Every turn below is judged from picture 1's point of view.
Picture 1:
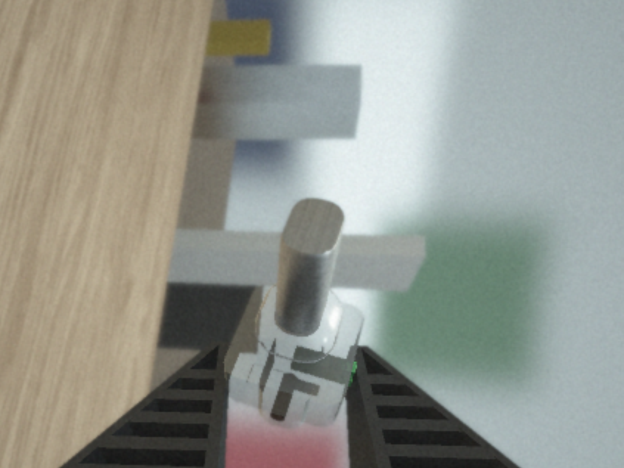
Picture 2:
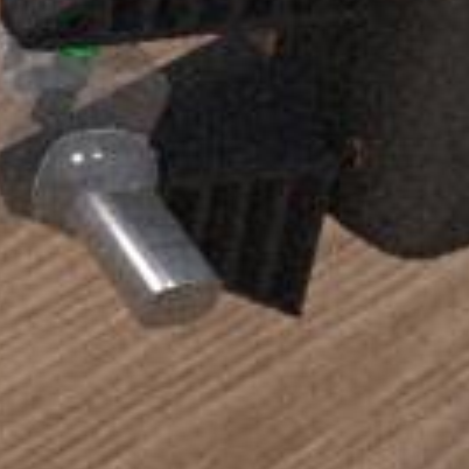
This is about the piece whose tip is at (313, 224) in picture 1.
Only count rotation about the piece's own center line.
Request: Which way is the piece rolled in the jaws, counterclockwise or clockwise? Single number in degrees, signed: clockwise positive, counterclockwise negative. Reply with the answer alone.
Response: 17.0
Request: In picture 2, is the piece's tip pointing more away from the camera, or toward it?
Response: Toward
